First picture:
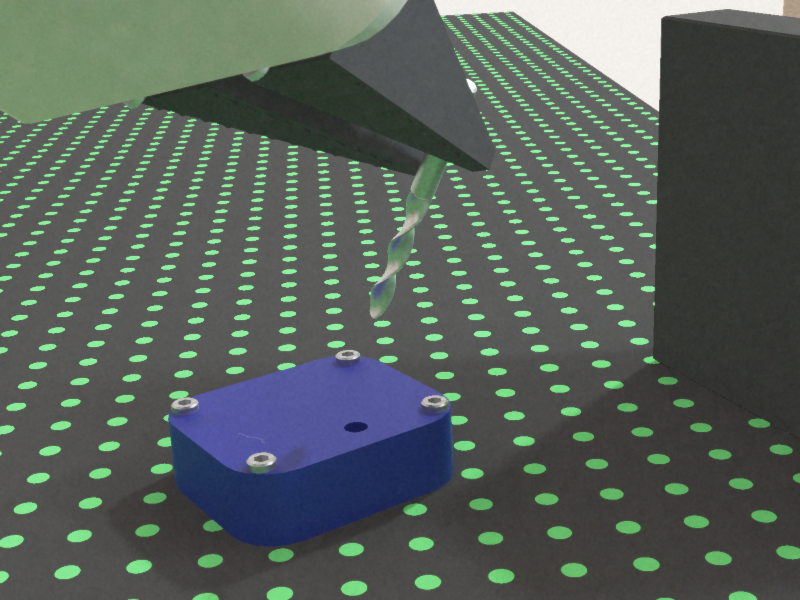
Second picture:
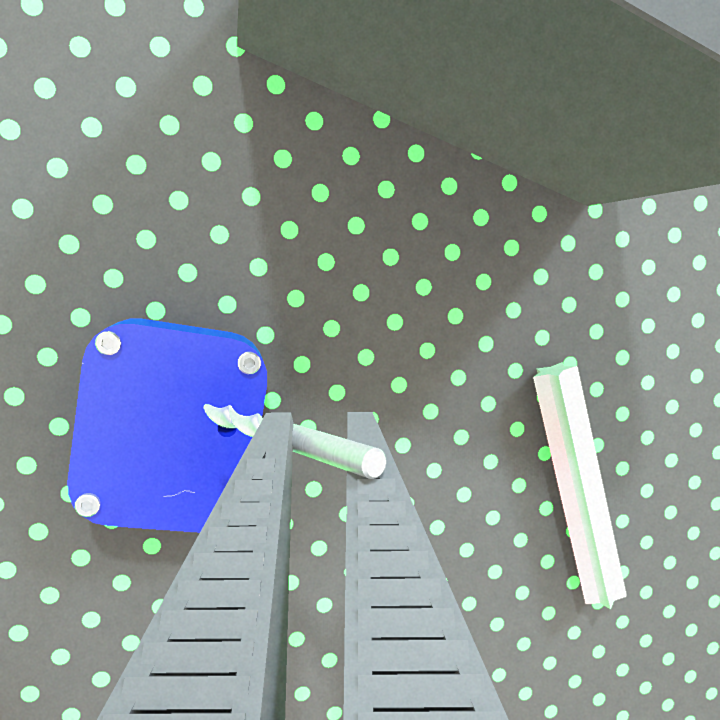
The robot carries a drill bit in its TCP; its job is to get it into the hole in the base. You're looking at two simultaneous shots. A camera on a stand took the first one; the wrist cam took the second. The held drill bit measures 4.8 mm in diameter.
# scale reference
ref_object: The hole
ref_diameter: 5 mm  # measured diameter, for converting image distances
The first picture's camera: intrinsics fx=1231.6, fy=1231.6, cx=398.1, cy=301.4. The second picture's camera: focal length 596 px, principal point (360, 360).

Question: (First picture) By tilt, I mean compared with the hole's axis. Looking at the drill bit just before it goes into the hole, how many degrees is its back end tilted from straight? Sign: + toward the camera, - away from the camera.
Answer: +19.5°
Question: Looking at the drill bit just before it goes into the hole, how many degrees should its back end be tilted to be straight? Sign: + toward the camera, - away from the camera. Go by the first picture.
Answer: -19.5°
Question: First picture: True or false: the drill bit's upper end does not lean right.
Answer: false
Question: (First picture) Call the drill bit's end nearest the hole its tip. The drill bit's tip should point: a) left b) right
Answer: b
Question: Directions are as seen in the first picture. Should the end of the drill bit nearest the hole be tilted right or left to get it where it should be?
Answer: right
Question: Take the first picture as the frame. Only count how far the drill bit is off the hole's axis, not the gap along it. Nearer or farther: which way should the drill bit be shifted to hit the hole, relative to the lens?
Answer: Nearer
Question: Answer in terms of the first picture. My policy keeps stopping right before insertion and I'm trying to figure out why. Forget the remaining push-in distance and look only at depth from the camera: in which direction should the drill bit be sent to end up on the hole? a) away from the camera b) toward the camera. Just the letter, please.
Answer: b
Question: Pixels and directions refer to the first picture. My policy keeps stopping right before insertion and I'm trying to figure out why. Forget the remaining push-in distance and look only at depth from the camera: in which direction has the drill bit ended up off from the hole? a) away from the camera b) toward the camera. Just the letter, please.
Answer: a
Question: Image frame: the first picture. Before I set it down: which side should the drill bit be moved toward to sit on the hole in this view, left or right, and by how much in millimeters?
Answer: Left, 5 millimeters
